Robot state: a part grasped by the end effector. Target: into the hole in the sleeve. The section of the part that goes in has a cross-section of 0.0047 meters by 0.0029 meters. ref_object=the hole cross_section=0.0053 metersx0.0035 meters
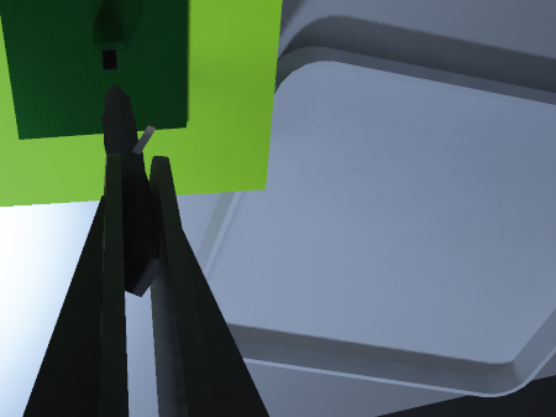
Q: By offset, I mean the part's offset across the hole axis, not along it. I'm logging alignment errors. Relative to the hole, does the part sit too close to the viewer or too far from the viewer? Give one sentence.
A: It sits too far from the viewer.
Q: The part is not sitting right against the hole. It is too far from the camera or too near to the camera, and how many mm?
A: Too far from the camera, by 4.1 mm.
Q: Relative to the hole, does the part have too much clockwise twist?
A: Yes.
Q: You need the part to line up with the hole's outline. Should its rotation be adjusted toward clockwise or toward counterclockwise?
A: It should be adjusted toward counterclockwise.
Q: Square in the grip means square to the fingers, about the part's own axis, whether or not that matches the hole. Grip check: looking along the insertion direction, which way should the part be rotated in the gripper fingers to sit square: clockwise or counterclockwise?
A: Counterclockwise
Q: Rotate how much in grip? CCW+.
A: +25°
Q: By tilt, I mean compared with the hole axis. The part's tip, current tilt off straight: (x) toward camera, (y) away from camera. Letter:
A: y
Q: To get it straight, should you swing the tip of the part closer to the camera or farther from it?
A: closer
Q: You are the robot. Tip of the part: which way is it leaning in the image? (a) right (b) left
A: b
